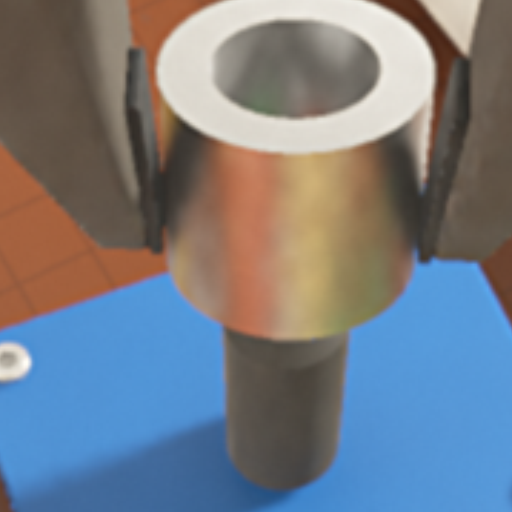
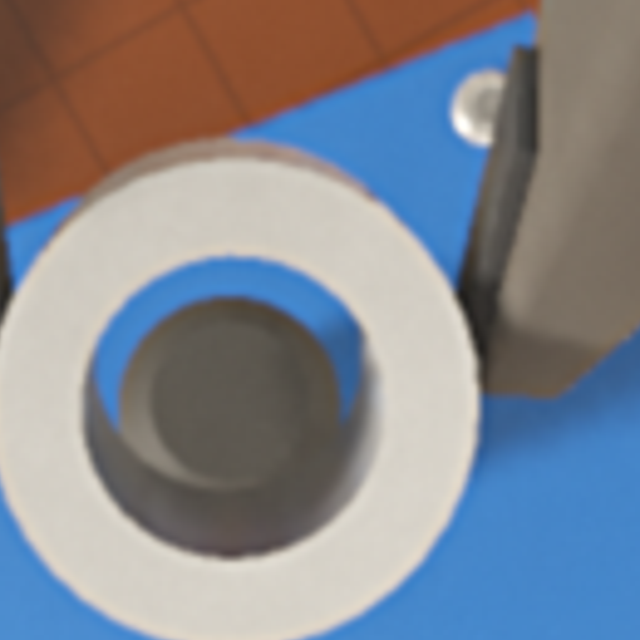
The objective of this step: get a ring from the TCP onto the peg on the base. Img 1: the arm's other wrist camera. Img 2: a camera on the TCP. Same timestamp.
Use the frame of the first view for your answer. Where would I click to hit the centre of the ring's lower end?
[290, 255]
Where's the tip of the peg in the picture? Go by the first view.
[286, 301]
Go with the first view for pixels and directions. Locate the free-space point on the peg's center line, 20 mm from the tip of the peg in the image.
[290, 185]
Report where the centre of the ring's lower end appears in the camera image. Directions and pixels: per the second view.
[228, 356]
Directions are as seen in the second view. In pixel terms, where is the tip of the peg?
[229, 402]
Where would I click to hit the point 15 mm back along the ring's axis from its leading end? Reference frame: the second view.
[231, 393]
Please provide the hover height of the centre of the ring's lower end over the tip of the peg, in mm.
10.0
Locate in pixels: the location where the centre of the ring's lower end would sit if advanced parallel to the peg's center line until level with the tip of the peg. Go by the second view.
[225, 385]
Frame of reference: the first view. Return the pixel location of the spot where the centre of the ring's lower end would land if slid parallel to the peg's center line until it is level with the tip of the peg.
[289, 309]
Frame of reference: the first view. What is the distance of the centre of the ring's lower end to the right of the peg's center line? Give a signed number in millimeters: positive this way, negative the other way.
0.3
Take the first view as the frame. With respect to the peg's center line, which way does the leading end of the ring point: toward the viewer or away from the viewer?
Toward
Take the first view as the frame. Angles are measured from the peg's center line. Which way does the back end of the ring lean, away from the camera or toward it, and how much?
Away from the camera, 17 degrees.
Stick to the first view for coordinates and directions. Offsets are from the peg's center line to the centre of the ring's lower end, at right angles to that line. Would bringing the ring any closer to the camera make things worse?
Yes
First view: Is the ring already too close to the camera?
Yes
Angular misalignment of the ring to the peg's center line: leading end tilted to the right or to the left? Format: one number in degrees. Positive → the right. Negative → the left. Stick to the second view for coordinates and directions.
0
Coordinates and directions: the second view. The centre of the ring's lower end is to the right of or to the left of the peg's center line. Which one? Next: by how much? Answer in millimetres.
0.2 mm left
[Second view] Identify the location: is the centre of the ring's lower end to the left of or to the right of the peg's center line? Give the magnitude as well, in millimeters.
0.2 mm left
